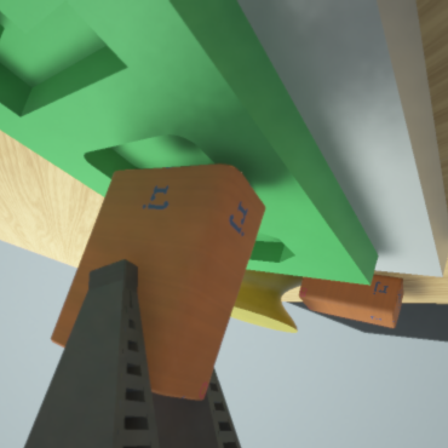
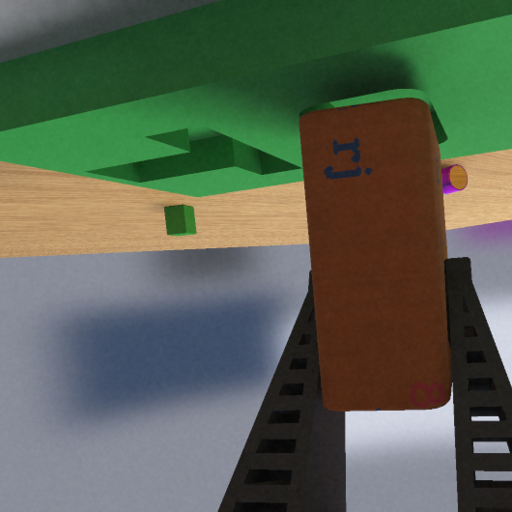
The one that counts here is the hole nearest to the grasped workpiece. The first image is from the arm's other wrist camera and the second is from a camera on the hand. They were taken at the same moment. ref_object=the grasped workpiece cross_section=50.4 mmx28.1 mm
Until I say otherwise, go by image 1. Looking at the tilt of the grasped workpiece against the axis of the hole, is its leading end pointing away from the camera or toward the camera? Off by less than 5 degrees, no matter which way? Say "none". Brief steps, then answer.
If it were straight, the grasped workpiece would be seen about 67° from end-on
It's seen about 66° from end-on
Its rear end leans 67 - 66 = 1° toward the camera, so its leading end points away from the camera
Answer: none
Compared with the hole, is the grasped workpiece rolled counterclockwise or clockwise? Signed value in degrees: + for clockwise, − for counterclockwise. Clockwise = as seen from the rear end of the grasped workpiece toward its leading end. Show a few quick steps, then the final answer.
Across its leading end, its midline runs from (134,190) to (253,188)
Matched to the hole, that would run from (137,192) to (250,185)
So it's rolled about 4° clockwise
Answer: 4
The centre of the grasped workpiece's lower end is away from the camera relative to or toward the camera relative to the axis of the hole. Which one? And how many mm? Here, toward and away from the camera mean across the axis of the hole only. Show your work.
Image 1: leading end at (185,189), hole at (152,170)
Image 2: leading end at (380,136), hole at (383,129)
Let g be the gap along the axis, d the offset away from image 1's camera, and s the offset to the right in image 1
s ≈ 13.2 mm
In image 1 it looks 1.7 mm out along the axis: 0.92 g + 0.4 d - 0.02 s = 1.7
In image 2 it looks -0.9 mm across the axis (right is positive): 0.82 d + 0.57 s = -0.9
Solving: g = 6.6 mm, d = -10.3 mm
Answer: 10.3 mm toward
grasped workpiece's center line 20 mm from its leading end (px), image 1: (166,243)
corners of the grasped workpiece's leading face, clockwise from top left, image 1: (111,170), (234,162), (268,210), (154,206)
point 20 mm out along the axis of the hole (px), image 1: (134,221)
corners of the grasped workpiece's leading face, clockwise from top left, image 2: (295,113), (423,94), (438,152), (354,162)
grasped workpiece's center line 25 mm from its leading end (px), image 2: (388,233)
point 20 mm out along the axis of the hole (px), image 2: (390,197)
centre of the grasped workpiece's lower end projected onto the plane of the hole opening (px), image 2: (377,110)
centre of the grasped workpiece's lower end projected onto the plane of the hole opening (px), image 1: (191,171)
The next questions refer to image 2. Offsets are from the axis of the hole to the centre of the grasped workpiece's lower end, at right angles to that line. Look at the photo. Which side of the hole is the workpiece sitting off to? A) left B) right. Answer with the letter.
A
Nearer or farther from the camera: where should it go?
farther
